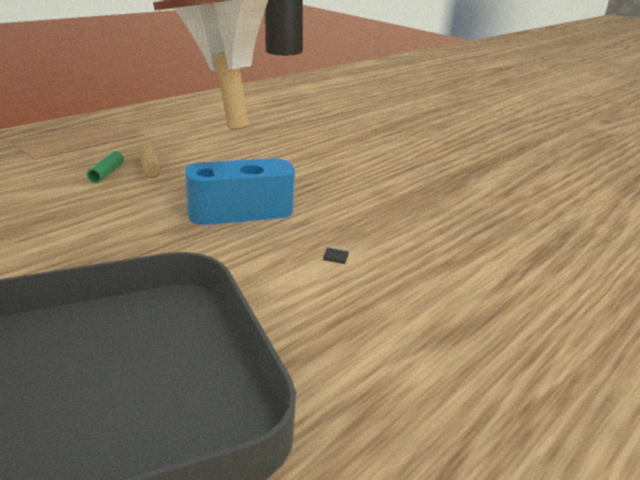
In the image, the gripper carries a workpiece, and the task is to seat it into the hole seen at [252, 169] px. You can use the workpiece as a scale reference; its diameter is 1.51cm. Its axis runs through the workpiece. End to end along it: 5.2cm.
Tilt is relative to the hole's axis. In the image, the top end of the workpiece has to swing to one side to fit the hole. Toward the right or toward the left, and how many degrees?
Toward the right, 10°
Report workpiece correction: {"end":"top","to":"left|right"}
{"end":"top","to":"right"}
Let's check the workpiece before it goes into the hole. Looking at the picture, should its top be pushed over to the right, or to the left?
Right
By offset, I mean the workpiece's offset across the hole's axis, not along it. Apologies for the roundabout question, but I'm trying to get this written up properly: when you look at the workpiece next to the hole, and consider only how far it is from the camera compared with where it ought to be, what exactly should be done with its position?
Move it farther from the camera
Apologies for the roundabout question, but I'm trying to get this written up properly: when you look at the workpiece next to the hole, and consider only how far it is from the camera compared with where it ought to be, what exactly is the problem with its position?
It's too close to the camera
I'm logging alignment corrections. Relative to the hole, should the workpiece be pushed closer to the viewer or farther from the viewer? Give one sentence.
It should be pushed farther from the viewer.
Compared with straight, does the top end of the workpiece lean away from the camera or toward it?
away
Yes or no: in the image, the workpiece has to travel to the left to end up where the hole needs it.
No
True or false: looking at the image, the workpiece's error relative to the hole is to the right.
False
